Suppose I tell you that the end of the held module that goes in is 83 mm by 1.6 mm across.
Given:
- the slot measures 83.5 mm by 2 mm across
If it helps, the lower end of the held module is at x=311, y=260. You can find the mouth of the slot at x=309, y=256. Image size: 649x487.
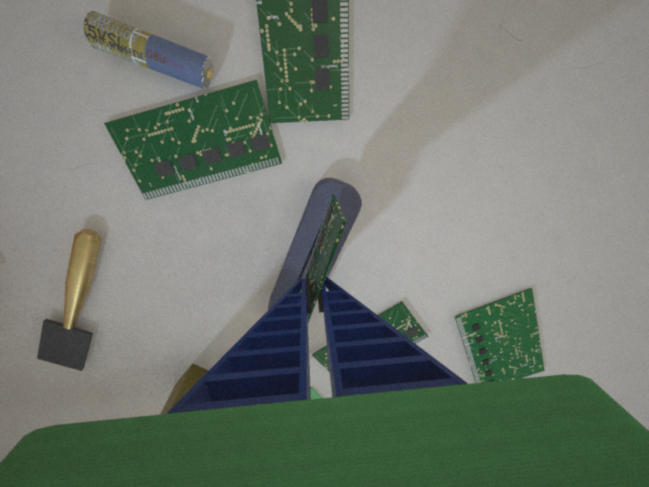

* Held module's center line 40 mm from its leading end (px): x=313, y=300
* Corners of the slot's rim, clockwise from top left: x=332, y=197, x=335, y=199, x=289, y=305, x=286, y=305
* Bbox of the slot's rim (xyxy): [286, 197, 335, 305]
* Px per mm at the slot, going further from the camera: 1.4
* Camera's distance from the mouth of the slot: 17.4 cm
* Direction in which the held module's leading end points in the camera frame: [-0.08, -0.41, 0.91]
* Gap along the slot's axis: 10.2 mm
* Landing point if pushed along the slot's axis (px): x=310, y=252
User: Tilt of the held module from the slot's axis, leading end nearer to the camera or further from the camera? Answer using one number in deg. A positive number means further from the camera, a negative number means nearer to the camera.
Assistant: 0
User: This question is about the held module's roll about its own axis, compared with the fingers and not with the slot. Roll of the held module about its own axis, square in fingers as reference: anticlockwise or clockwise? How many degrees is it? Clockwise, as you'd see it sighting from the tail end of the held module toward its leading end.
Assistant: Clockwise, 21 deg
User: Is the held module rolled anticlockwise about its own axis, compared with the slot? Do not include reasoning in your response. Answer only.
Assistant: Yes
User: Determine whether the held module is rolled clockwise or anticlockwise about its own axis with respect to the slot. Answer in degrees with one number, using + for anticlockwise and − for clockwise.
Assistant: 4
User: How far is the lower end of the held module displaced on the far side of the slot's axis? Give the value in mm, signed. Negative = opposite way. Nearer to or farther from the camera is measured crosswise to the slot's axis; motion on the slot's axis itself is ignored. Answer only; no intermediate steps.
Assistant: -2.7
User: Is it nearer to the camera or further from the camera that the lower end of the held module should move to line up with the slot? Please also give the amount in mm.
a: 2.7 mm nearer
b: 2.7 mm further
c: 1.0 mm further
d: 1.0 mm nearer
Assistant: b
